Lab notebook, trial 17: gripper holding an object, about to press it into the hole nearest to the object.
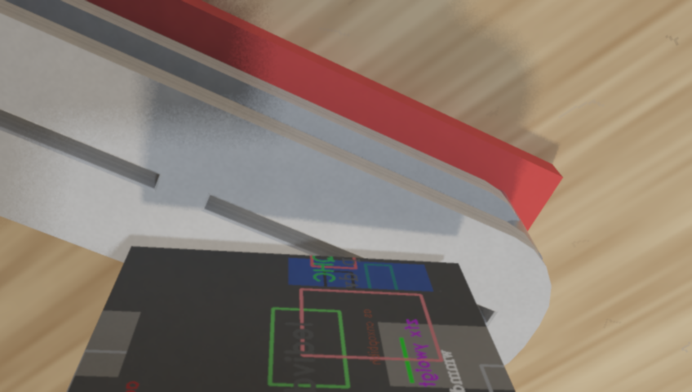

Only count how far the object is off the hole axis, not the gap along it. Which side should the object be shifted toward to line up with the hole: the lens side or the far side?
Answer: the far side

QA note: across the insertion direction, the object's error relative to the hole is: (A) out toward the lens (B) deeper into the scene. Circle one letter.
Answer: A

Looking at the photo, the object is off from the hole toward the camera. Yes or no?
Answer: Yes

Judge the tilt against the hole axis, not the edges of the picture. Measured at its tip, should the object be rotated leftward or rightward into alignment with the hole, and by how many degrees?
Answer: Rightward, 3°

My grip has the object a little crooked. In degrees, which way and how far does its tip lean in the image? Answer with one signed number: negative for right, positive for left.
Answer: 3°

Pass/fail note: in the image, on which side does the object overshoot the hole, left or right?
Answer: Left

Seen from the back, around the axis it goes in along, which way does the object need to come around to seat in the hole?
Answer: Clockwise
